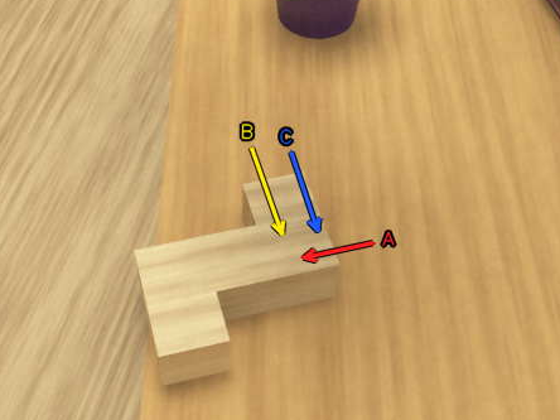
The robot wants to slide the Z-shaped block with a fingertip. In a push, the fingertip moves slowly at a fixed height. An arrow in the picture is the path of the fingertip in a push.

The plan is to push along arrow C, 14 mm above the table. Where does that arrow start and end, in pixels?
From (291, 153) to (317, 230)

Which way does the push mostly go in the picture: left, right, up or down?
down

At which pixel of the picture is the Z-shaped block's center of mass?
(236, 273)

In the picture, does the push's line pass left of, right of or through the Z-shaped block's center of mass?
Right of it

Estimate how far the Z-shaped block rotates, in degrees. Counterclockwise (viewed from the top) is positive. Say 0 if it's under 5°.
-22
